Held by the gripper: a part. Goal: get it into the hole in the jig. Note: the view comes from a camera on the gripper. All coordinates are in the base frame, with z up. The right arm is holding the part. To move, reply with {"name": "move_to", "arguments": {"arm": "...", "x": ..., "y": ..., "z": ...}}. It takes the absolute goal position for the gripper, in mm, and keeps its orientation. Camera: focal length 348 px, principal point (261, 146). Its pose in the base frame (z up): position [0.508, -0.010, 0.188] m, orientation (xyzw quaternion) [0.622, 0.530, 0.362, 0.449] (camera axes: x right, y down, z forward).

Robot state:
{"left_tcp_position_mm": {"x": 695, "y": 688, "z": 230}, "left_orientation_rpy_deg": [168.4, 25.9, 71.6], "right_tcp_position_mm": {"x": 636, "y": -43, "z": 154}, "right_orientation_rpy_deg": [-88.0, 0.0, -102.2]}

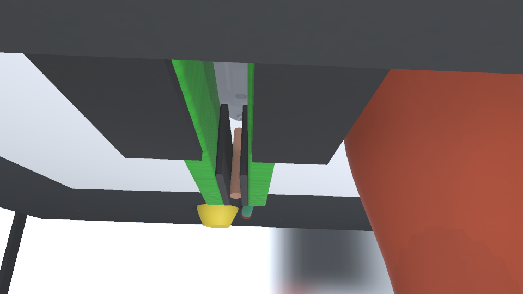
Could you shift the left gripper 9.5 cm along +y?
{"name": "move_to", "arguments": {"arm": "left", "x": 695, "y": 783, "z": 230}}
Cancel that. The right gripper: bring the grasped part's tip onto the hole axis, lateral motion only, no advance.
{"name": "move_to", "arguments": {"arm": "right", "x": 628, "y": -41, "z": 154}}
